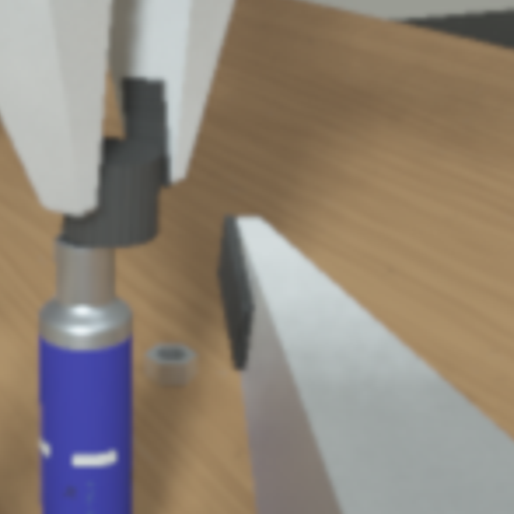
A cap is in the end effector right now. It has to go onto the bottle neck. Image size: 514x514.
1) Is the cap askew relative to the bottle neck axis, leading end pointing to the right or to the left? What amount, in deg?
Left, 2 degrees
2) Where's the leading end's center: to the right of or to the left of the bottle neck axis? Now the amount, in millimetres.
Right, 4.6 mm
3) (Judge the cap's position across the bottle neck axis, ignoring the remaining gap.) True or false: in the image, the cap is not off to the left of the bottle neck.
True
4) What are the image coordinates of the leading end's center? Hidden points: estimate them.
[110, 230]
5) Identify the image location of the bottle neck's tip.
[85, 237]
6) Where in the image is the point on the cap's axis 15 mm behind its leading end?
[112, 152]
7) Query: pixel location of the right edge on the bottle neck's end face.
[115, 237]
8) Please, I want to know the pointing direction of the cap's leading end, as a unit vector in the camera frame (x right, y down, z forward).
[-0.03, 0.97, 0.25]
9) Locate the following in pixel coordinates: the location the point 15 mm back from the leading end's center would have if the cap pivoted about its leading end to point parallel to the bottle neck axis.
[109, 152]
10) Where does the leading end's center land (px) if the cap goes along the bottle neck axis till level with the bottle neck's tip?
[110, 237]
